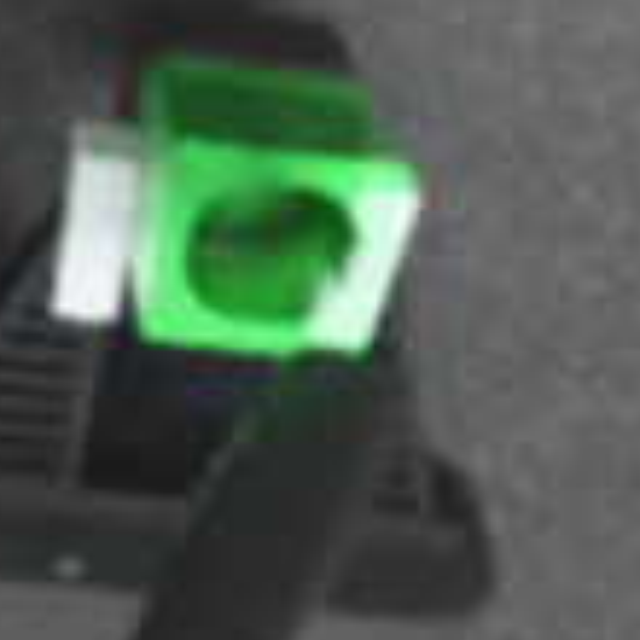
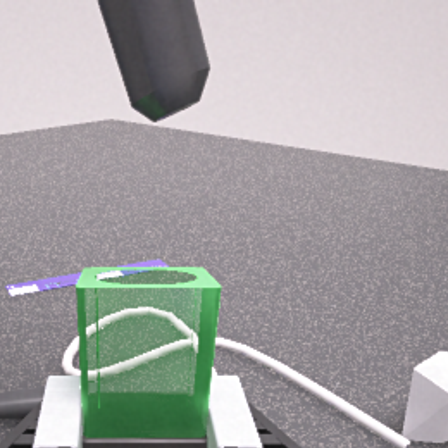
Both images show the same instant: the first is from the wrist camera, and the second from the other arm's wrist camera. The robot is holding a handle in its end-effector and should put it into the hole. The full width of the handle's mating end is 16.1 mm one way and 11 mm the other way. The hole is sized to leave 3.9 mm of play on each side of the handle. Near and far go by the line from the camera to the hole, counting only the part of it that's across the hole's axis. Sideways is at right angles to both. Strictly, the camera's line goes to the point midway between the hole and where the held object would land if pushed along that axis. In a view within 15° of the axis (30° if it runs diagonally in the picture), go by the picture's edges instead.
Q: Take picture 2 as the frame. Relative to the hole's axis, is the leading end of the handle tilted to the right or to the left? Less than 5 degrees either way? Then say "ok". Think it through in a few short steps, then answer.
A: Leading end at (176, 111)
10 mm back along its center line: (159, 51)
If it were straight, that would be at (179, 46)
The difference has a component of 19.9 px to the left
At about 5.39 px/mm, that's 19.9 / 5.39 = 3.7 mm
Its back end leans asin(3.7 / 10) = 22° that way, so its leading end points to the right
Final answer: Right
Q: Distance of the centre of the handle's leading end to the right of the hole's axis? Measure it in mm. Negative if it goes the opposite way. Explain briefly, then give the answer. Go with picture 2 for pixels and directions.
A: Leading end at (176, 111), hole at (145, 276)
Gap along the axis ≈ 31.7 mm
Pushed straight in, it lands at (168, 278)
Its miss has a component of 22.6 px to the right
Scale that way ≈ 4.33 px/mm
Offset = 22.6 / 4.33 = 5.2 mm
Final answer: 5.2
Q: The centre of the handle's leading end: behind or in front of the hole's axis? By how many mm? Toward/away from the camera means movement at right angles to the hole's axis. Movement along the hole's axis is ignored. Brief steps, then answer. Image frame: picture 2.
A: Picture 2: leading end at (176, 111), hole at (145, 276)
Picture 1: leading end at (346, 381), hole at (271, 255)
Let g be the gap along the axis, d the offset away from picture 2's camera, and s the offset to the right in picture 2
s ≈ 5.2 mm
In picture 2 it looks 31.0 mm out along the axis: 0.98 g + 0.17 d = 31.0
In picture 1 it looks 16.4 mm out along the axis: 0.39 g - 0.74 d + 0.54 s = 16.4
Solving: g = 31.9 mm, d = -1.6 mm
Final answer: In front, 1.6 mm
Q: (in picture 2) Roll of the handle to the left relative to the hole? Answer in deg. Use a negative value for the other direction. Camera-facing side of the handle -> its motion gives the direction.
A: -4
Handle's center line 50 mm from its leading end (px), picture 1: (238, 583)
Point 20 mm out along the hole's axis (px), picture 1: (293, 319)
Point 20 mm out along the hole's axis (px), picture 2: (148, 179)
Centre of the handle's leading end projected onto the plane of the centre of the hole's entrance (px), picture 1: (306, 273)
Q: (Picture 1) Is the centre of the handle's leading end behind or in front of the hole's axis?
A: Behind
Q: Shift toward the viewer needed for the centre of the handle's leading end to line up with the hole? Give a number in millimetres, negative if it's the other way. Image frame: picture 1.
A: 4.3
